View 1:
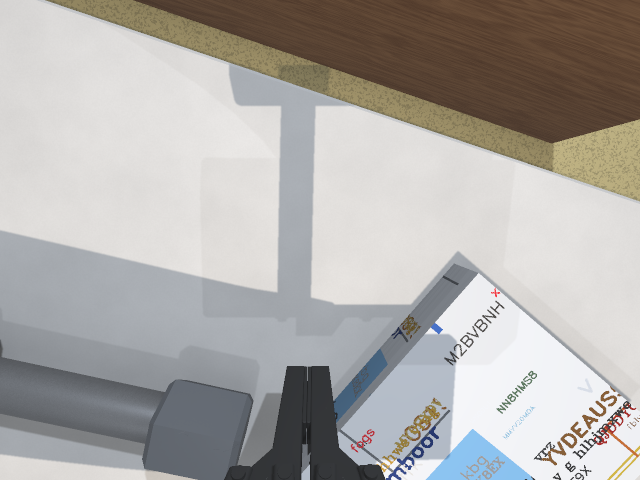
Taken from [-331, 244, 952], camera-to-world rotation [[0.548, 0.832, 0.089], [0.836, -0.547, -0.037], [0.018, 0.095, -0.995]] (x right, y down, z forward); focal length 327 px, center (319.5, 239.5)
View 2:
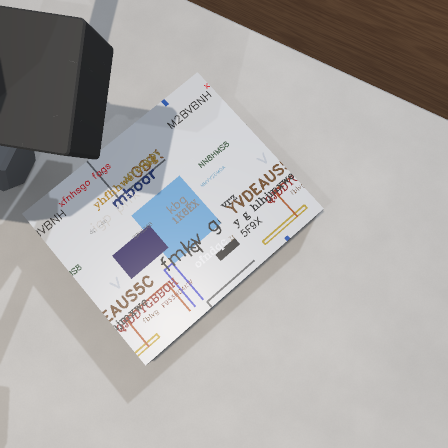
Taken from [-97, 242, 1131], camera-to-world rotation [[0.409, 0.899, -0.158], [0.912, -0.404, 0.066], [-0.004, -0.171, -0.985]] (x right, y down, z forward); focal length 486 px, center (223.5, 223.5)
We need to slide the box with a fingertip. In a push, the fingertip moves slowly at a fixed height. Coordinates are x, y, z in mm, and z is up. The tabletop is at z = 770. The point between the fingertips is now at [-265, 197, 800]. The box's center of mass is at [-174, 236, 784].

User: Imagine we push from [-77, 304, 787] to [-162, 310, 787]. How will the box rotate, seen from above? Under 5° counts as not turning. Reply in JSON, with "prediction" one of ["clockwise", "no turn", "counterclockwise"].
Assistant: {"prediction": "counterclockwise"}

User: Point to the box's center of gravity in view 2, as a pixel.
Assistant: [174, 214]
